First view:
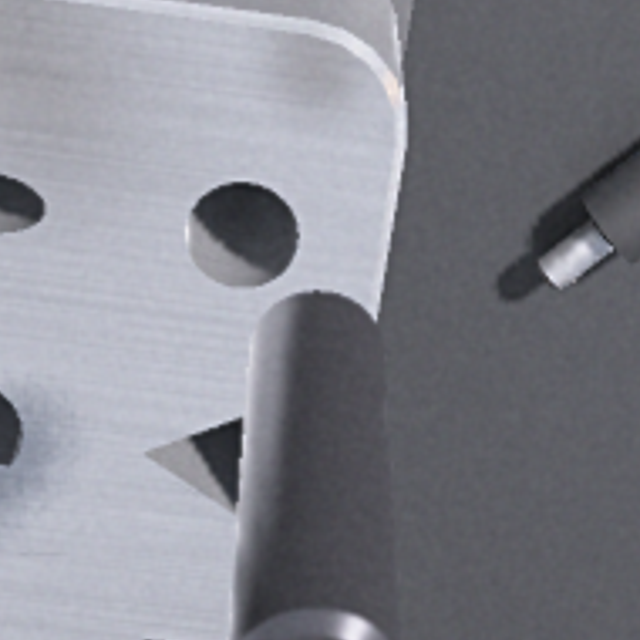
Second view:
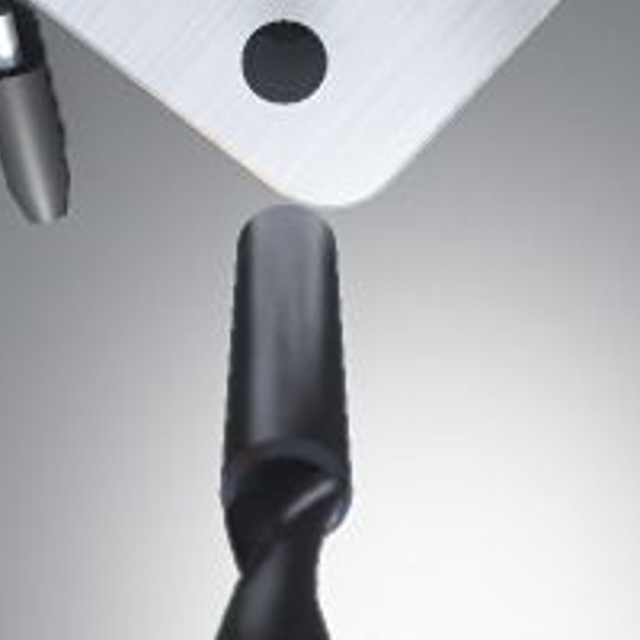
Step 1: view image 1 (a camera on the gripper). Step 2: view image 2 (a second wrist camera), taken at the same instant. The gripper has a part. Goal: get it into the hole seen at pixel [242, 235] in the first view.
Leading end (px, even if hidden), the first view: [317, 347]
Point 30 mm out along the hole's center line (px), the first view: [230, 364]
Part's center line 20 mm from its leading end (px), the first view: [316, 460]
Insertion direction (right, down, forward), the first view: [0.00, -0.49, 0.87]
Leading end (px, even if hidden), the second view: [286, 246]
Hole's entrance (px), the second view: [284, 63]
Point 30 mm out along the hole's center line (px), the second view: [283, 145]
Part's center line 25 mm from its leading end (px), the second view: [286, 353]
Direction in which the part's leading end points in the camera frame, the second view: [0.00, -0.49, 0.87]
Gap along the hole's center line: 0.0374 m
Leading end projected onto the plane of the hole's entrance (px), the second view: [287, 129]
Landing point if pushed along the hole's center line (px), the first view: [318, 187]
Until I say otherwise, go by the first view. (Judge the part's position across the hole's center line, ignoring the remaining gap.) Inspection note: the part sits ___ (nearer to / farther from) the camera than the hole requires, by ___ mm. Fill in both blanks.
Nearer to, 5.5 mm
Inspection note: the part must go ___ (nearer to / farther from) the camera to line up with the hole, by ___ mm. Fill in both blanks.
Farther from, 5.5 mm
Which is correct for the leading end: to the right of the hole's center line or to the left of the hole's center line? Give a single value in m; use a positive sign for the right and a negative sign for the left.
0.0072
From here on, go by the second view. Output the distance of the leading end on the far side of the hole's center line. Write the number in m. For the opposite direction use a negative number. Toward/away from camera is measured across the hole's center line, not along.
0.0091
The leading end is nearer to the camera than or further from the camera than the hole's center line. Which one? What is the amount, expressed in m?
0.0091 m further
